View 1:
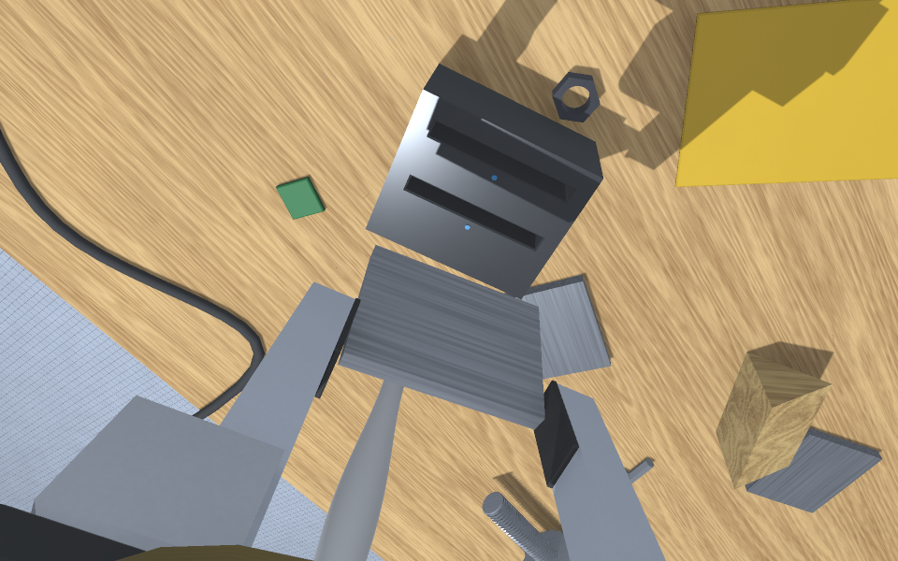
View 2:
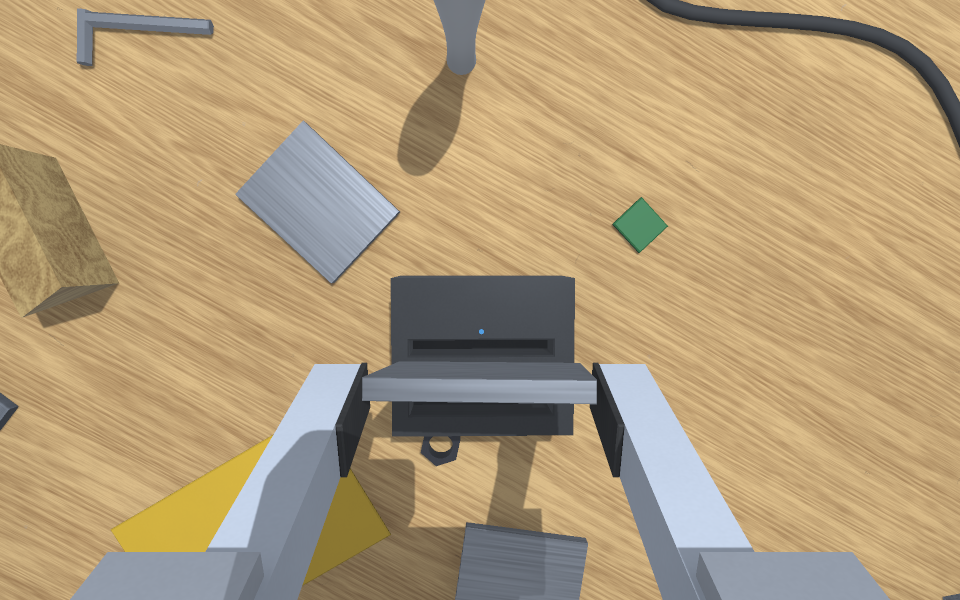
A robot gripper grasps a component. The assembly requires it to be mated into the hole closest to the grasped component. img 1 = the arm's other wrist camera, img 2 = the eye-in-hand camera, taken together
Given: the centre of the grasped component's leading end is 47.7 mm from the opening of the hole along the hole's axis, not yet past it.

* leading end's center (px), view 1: (456, 282)
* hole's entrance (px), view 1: (474, 214)
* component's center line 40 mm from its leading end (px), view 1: (445, 382)
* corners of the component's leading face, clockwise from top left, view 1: (375, 244), (538, 306), (530, 317), (370, 257)
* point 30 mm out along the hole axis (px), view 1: (465, 254)
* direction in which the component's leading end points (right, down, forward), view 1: [0.08, -0.66, 0.75]
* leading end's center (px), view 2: (488, 371)
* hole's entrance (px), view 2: (481, 348)
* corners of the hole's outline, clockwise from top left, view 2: (408, 340), (553, 340), (553, 355), (409, 355)
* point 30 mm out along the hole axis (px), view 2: (483, 361)
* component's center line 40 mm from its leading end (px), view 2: (478, 388)
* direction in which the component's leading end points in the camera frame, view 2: [0.08, 0.01, 1.00]
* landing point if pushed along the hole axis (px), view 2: (484, 348)
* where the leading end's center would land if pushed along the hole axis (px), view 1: (471, 212)

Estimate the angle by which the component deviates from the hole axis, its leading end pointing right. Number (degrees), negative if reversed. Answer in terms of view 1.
-4

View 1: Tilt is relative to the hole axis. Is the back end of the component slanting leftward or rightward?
It slants rightward.

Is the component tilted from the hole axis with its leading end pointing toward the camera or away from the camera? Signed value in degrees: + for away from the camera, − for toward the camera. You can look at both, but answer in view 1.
-6

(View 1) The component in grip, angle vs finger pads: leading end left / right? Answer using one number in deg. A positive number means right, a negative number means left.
-4
